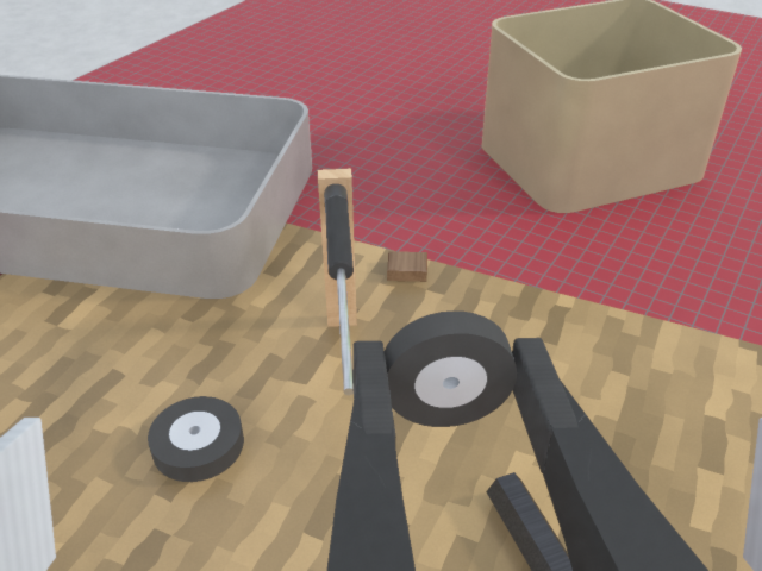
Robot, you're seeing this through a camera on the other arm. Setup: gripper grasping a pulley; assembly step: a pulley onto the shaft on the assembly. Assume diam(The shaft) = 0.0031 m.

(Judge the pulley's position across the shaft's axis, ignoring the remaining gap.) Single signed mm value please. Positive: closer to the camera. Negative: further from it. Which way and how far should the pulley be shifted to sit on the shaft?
-15.2
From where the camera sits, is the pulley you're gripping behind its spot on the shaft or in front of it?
In front
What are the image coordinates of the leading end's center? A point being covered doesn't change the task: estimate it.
(445, 357)
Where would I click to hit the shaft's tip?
(348, 391)
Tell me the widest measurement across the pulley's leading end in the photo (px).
129 px
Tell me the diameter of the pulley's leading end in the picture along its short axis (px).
91 px
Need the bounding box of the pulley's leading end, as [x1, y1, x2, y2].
[381, 309, 509, 401]
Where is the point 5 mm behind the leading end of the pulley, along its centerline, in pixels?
(448, 370)
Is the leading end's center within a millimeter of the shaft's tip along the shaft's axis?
No
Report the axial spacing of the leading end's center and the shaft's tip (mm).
6.4 mm
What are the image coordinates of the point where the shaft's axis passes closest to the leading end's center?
(350, 407)
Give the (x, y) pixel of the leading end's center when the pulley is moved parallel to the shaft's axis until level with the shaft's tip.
(442, 342)
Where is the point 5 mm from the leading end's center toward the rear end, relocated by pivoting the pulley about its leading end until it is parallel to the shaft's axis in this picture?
(448, 370)
